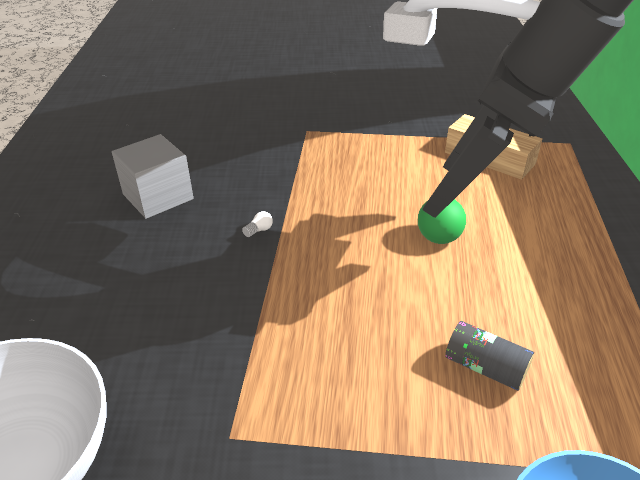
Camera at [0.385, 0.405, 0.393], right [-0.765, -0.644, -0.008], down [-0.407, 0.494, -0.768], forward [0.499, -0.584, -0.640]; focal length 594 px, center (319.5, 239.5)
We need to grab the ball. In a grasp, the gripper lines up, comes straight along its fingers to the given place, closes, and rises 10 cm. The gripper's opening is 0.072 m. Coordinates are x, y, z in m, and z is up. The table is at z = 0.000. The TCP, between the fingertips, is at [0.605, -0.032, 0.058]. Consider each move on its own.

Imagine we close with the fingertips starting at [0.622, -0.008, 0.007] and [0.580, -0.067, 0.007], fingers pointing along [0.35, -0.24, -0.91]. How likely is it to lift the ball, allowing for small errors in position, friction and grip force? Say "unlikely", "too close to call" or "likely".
likely

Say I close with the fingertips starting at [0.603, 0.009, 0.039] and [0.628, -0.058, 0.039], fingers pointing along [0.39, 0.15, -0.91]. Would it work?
No.

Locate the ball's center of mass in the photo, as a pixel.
[441, 220]

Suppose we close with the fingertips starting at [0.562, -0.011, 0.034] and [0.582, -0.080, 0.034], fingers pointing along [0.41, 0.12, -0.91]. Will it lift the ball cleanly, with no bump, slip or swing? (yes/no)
no

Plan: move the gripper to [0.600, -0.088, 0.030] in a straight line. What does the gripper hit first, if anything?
The ball

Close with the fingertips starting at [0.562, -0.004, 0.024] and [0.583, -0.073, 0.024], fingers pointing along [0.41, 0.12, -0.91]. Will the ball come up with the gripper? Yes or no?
No

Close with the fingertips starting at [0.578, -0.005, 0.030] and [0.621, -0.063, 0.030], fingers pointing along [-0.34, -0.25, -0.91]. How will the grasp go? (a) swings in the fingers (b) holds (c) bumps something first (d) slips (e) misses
b

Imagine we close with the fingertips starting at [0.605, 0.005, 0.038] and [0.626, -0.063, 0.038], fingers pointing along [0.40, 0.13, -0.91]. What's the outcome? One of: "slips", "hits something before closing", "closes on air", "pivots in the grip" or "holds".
slips

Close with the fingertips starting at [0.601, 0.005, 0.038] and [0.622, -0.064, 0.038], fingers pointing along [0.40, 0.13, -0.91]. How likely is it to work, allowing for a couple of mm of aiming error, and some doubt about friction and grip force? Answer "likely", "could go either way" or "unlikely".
could go either way

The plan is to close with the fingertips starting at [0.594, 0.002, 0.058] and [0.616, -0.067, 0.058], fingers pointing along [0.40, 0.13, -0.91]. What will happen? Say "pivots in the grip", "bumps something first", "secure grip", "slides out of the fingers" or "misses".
misses

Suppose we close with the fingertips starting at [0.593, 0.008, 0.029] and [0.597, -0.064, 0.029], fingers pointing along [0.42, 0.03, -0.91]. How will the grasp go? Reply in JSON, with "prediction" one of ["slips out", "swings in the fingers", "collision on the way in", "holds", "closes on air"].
{"prediction": "holds"}
